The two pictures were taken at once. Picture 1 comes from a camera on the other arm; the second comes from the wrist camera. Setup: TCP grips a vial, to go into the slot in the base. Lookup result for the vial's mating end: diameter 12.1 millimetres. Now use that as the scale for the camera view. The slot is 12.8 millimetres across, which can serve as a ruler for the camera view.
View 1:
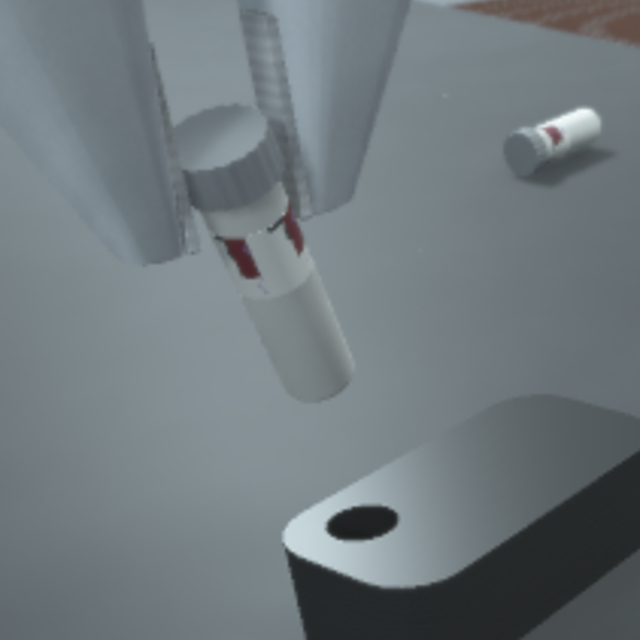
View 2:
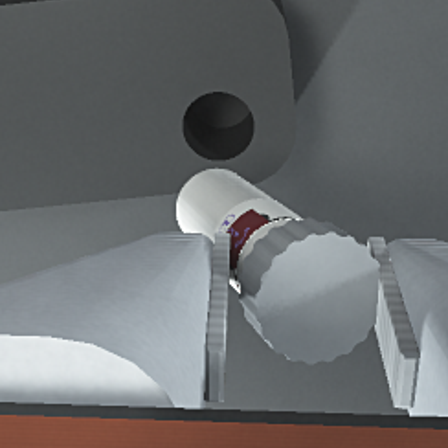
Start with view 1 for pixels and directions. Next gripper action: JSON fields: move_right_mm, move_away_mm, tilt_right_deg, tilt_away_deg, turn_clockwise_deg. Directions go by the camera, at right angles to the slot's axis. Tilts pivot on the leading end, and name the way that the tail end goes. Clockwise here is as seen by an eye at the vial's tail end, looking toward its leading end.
{"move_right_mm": 2.4, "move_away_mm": -3.8, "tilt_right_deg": 10, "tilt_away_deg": 17, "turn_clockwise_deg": 0}
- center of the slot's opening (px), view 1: (362, 522)
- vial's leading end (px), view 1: (320, 378)
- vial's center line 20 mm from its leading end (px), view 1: (276, 278)
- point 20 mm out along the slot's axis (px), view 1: (342, 415)
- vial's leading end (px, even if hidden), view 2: (213, 206)
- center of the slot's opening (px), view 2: (218, 126)
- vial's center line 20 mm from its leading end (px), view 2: (254, 241)
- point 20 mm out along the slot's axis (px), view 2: (214, 166)
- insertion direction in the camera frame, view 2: [0.03, -0.41, 0.91]
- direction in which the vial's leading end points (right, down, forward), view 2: [-0.28, -0.25, 0.93]
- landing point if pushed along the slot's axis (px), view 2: (218, 150)
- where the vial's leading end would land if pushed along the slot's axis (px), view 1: (346, 514)
